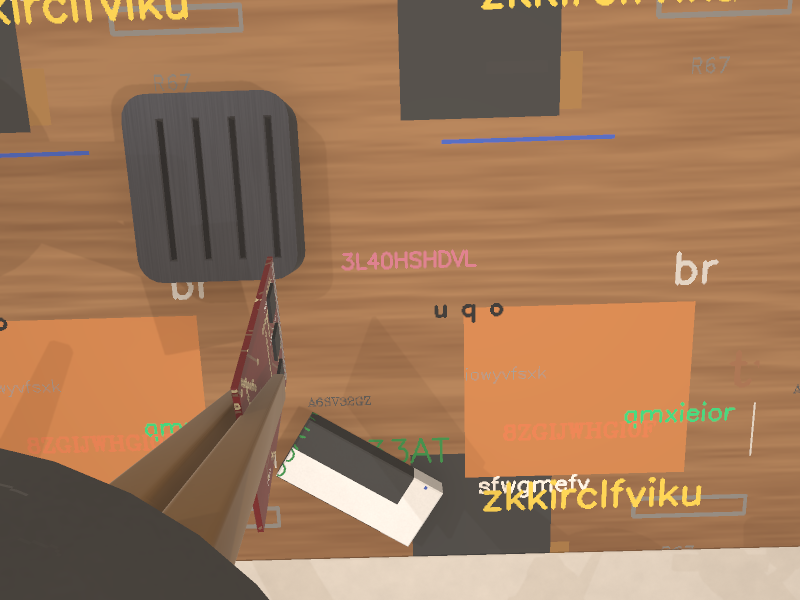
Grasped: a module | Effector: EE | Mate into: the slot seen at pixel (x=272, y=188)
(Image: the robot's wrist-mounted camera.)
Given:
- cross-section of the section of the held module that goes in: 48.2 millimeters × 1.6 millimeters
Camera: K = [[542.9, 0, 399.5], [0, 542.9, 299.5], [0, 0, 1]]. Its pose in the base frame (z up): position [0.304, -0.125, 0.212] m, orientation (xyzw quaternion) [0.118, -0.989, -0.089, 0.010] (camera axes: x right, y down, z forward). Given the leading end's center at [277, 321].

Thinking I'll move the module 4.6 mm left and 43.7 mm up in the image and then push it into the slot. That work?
No. Swing the module's tail end 5° left and 21° up in the image, pivoting on its leading end. Twist it 2° counterclockwise, as seen from its tail end. Then make that move, and guide it straight in.
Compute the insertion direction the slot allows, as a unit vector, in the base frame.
[0.00, 0.00, -1.00]
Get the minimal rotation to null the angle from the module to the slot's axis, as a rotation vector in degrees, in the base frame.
[20, 10, 0]
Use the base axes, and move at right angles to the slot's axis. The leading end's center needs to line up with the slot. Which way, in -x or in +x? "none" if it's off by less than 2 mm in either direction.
+x
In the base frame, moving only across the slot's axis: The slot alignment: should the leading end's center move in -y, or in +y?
-y
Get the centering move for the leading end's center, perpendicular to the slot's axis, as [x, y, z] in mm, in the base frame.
[14.7, -41.4, 0.0]
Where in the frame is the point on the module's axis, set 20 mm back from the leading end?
[270, 358]
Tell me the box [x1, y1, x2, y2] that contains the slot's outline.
[264, 116, 280, 256]
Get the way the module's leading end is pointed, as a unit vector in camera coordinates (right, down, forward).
[-0.08, -0.52, 0.85]
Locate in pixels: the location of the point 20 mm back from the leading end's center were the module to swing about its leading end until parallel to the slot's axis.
[262, 336]
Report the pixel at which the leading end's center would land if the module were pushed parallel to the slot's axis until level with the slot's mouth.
[289, 309]
